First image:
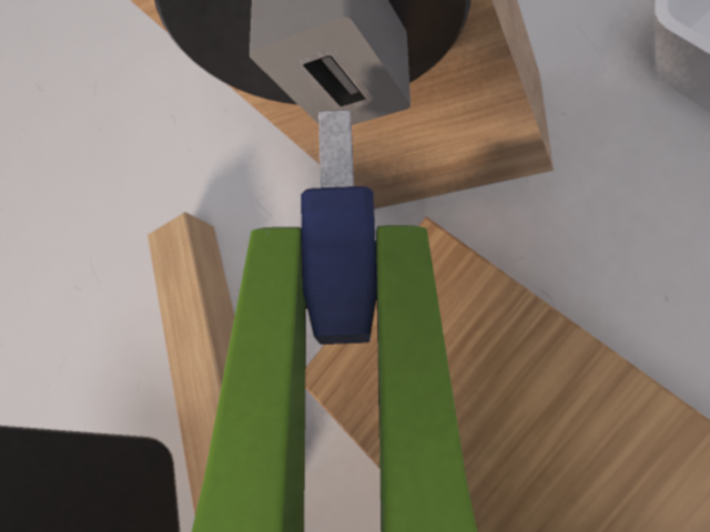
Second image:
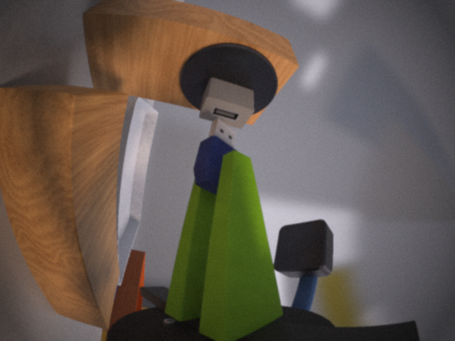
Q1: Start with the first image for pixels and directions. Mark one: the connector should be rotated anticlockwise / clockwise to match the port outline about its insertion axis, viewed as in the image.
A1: anticlockwise
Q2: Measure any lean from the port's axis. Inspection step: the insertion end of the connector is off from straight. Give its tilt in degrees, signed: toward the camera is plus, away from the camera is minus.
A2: 6°
